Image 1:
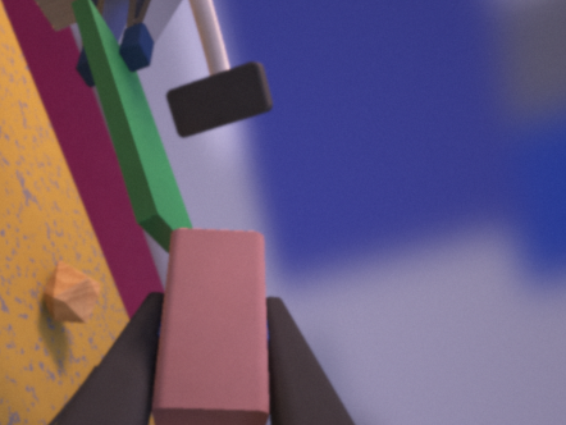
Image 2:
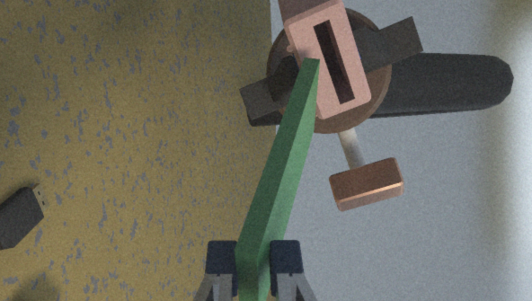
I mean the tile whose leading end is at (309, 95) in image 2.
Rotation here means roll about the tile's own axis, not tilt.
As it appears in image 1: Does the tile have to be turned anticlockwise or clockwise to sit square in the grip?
Anticlockwise
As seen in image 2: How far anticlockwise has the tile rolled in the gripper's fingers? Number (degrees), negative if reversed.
+2
